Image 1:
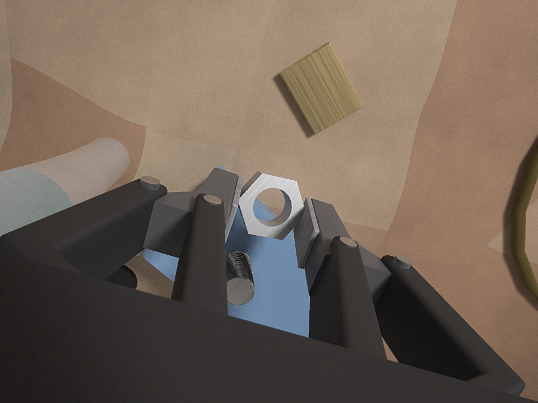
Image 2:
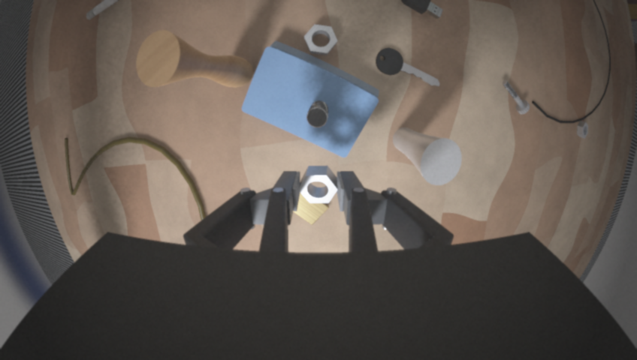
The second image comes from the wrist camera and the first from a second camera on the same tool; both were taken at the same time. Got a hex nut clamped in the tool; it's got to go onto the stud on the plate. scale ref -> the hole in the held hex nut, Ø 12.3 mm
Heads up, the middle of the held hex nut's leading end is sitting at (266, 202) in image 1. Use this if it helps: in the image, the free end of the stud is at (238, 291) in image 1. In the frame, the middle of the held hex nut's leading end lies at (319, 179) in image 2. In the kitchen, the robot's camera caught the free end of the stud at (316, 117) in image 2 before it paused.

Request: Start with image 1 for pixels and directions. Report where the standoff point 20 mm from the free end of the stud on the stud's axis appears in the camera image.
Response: (240, 321)
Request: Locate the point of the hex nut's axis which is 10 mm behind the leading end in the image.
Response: (272, 207)
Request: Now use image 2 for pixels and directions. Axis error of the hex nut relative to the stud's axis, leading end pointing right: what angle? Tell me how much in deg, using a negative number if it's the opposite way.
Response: 2.0
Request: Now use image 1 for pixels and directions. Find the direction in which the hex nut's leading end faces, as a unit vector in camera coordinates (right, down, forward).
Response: [-0.18, -0.15, 0.97]
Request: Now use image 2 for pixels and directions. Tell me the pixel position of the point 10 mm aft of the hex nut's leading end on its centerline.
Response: (317, 189)
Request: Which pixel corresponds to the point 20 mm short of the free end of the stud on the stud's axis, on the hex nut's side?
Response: (314, 127)
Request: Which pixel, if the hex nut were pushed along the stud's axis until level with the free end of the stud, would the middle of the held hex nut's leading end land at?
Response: (319, 175)
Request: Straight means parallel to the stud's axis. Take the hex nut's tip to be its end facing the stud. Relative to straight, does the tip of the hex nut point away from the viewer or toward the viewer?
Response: toward
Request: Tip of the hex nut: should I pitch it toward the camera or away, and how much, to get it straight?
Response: Away, 8.0°
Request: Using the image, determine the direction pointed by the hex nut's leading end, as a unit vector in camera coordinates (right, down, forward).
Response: [0.11, -0.59, 0.80]
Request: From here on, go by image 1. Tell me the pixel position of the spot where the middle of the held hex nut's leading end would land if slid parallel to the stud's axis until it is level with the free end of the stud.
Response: (265, 199)
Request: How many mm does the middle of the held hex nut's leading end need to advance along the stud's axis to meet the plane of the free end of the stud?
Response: 4.2 mm
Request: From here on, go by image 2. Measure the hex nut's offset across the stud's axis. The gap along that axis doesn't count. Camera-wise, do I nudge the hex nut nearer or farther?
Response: nearer
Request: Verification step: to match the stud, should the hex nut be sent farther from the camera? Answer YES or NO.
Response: NO
